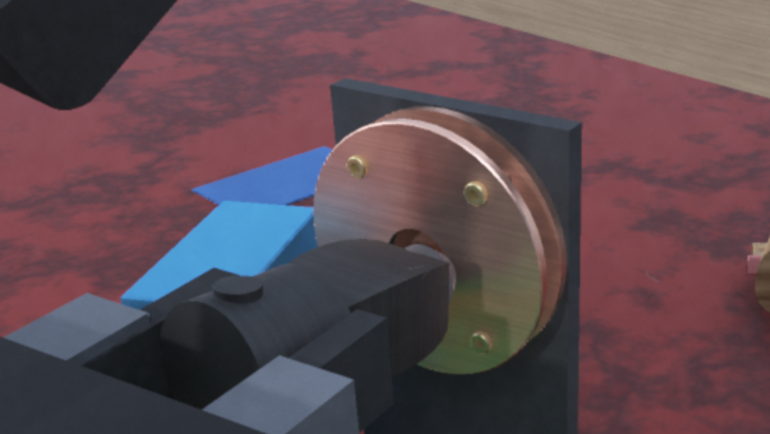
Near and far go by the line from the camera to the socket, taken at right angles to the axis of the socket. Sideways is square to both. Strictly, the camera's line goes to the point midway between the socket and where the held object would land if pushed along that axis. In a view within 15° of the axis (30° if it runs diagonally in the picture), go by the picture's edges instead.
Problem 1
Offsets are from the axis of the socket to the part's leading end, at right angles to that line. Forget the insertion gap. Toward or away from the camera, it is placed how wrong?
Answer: Too much toward the camera

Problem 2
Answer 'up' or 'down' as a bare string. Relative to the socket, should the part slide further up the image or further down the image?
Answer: up

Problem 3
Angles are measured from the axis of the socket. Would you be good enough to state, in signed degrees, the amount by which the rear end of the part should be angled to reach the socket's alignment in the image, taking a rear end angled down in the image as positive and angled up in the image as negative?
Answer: +8.6°

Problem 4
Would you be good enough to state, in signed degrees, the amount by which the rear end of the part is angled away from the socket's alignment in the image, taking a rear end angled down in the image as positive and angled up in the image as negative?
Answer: -8.6°
